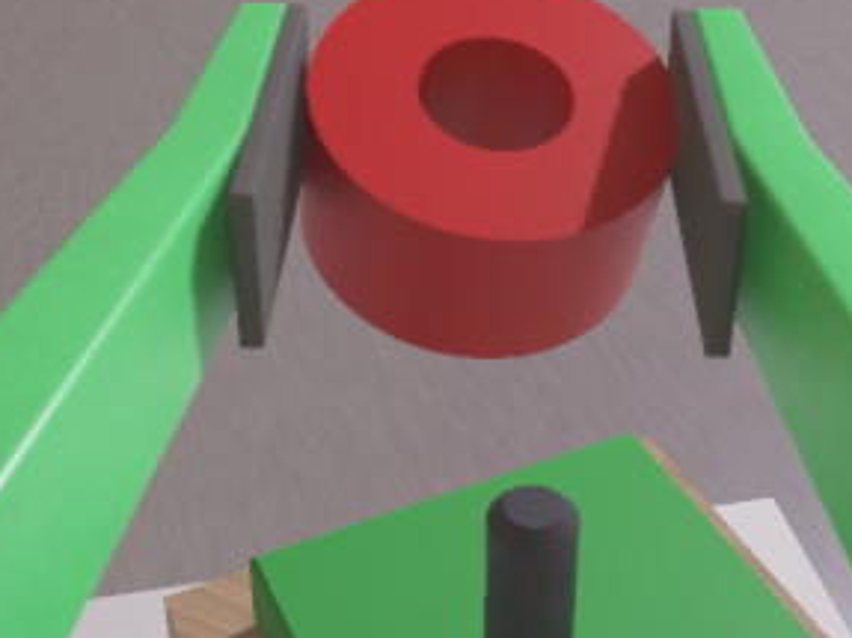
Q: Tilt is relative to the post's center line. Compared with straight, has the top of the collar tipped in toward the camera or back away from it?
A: It has tipped 18 degrees in toward the camera.
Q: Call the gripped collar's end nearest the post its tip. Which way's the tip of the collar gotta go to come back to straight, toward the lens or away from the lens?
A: Toward
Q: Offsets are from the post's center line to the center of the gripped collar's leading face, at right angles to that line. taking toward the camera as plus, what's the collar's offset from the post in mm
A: +6 mm
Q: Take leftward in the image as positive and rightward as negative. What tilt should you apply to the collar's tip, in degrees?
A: -7°
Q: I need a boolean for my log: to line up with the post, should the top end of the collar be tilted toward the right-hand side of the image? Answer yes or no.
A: no
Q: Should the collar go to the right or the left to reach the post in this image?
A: The right
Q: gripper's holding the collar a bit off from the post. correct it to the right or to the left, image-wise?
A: to the right
